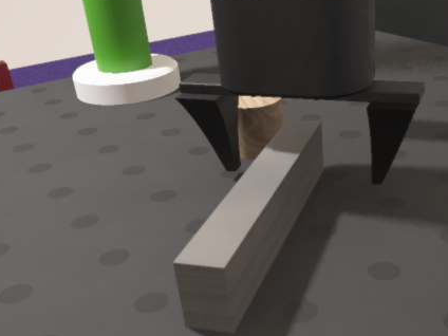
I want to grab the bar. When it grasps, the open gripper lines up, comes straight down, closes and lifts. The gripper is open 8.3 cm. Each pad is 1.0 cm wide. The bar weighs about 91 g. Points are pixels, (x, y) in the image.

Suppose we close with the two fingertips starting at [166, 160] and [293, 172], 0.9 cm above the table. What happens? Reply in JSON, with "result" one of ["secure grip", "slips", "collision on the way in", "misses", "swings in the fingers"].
{"result": "collision on the way in"}
